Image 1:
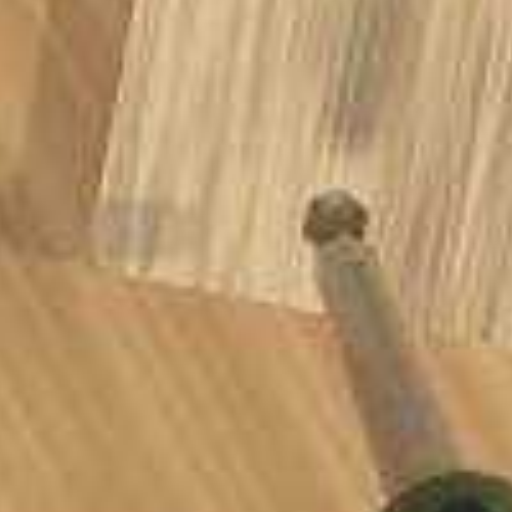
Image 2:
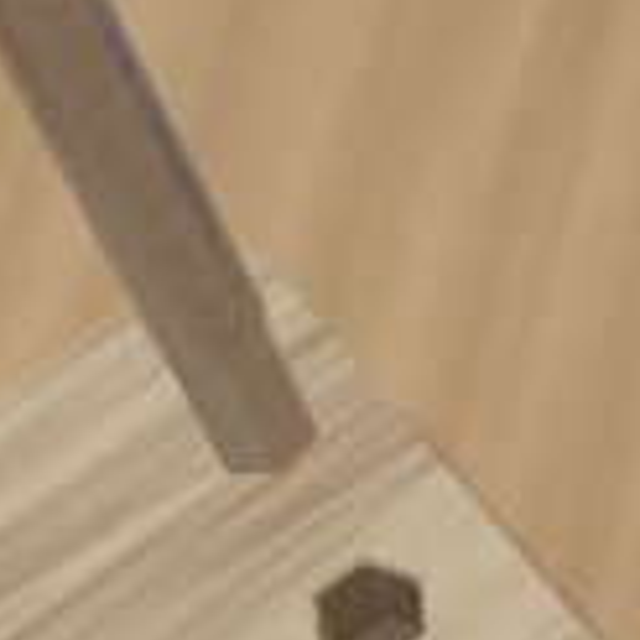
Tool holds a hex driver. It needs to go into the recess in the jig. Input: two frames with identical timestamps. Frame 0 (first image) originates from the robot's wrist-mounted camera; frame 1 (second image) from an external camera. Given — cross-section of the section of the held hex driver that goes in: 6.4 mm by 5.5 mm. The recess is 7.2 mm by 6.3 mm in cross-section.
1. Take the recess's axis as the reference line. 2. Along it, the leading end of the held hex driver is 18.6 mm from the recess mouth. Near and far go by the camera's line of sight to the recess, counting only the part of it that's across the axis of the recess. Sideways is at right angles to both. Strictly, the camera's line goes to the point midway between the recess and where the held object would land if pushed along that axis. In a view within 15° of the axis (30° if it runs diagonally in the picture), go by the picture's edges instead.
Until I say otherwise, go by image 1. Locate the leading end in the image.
(344, 263)
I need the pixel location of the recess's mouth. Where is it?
(333, 223)
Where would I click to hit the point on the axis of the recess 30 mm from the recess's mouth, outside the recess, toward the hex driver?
(298, 292)
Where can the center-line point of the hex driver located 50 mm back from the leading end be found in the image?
(406, 431)
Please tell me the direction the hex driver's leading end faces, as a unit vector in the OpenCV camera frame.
[-0.18, -0.05, 0.98]
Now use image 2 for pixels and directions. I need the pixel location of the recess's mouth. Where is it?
(369, 614)
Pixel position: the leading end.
(268, 438)
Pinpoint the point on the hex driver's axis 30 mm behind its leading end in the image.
(82, 82)
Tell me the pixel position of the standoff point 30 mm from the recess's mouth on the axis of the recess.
(266, 367)
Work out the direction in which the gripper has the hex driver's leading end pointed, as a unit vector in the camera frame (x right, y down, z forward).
[0.13, 0.53, 0.84]
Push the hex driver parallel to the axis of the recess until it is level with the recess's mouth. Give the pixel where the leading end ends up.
(331, 586)
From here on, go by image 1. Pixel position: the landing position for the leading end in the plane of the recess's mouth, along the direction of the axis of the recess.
(363, 222)
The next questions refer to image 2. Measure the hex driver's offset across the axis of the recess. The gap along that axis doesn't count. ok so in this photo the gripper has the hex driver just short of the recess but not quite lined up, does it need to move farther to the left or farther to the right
farther to the right
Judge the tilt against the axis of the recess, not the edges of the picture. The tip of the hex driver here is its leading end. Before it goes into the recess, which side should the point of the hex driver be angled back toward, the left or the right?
It should be angled back toward the left.
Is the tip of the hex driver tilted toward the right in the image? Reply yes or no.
yes
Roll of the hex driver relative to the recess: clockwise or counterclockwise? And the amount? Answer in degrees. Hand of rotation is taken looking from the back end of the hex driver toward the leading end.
counterclockwise, 11°
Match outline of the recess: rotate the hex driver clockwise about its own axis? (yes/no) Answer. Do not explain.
yes
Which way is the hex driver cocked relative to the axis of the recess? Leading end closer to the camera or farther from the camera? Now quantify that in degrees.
closer, 11°
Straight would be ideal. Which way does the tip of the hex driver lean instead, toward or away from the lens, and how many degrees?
Toward the lens, 11°
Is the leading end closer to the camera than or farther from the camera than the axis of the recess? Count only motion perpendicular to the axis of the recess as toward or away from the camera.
farther
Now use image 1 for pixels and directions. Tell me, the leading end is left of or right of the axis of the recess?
right
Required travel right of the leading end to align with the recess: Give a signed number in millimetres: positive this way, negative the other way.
-3.0
